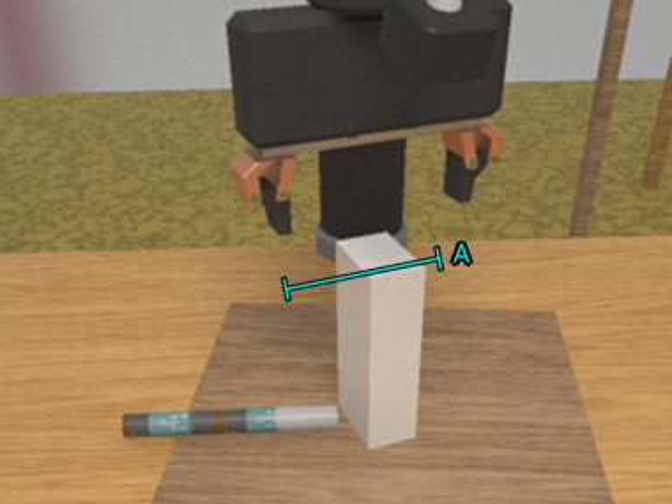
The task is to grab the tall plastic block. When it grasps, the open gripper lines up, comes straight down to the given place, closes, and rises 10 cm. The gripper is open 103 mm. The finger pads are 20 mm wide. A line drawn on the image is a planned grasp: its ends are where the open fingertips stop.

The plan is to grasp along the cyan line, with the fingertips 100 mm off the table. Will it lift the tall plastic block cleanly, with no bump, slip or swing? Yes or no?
Yes
